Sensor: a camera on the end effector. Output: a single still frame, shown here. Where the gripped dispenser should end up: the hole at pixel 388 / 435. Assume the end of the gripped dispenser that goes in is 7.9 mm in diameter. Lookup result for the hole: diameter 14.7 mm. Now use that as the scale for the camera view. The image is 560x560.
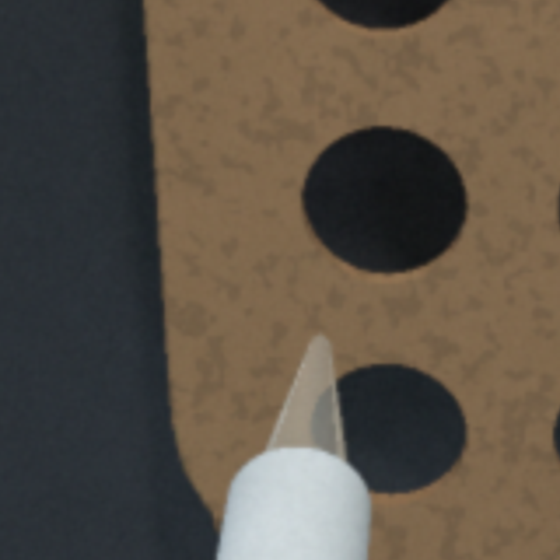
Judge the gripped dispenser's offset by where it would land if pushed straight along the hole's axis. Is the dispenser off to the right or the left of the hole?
It's off to the left.
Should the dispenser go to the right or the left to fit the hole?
It should go to the right.
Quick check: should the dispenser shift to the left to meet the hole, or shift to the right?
It should shift to the right.
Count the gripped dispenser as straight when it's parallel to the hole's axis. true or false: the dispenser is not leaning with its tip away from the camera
true
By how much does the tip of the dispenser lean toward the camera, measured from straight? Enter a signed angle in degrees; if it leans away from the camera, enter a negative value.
6.4°
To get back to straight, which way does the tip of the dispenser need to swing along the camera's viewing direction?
Away from the camera
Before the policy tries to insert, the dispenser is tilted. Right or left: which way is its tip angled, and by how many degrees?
Left, 1.6 degrees
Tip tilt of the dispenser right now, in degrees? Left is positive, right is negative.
+1.6°
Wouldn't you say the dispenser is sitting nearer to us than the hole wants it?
Yes
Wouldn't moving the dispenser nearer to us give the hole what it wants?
No
